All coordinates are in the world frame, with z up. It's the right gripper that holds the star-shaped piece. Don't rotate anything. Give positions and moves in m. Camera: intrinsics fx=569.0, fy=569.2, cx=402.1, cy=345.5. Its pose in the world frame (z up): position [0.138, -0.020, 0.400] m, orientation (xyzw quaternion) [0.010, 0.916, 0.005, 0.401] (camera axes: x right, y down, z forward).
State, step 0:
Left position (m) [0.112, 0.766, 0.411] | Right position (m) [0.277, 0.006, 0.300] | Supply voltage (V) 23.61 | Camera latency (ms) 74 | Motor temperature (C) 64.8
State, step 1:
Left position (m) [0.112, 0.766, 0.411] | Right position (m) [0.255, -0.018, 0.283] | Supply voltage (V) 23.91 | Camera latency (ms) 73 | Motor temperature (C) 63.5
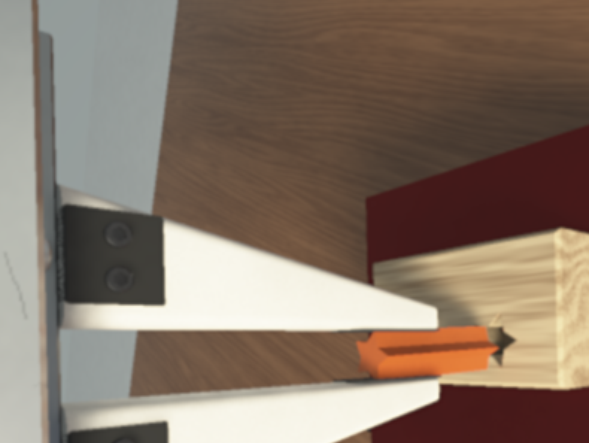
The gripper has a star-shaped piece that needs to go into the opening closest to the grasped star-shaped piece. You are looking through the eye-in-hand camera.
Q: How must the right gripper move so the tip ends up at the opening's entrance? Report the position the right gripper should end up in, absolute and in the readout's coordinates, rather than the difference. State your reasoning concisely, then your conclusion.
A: Now at [0.255, -0.018, 0.283]
Move by [-0.001, -0.002, -0.005]
x: 0.255 - 0.001 = 0.254
y: -0.018 - 0.002 = -0.020
z: 0.283 - 0.005 = 0.278
=> [0.254, -0.020, 0.278]

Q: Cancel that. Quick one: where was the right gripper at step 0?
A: [0.277, 0.006, 0.300]

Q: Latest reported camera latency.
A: 73 ms
